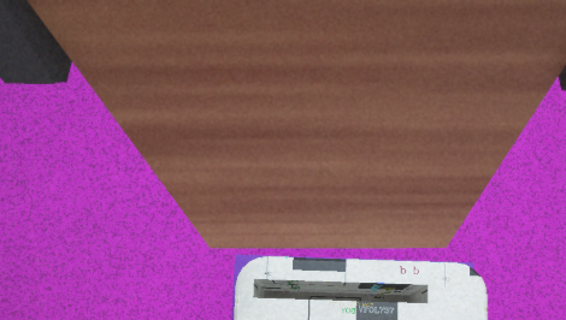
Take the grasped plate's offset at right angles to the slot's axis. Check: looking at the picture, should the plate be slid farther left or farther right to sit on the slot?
Farther right

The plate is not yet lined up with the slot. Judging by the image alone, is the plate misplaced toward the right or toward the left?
Toward the left

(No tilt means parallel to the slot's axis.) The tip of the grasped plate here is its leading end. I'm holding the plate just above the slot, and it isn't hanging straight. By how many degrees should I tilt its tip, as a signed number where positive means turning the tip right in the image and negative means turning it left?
-2°

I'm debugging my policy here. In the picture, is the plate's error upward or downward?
Upward

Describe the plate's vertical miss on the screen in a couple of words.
Too far up

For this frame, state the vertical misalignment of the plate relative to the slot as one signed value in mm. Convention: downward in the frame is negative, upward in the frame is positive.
+8.5 mm

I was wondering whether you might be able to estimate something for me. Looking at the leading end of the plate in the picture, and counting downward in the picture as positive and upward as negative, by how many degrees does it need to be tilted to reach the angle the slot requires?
-8°
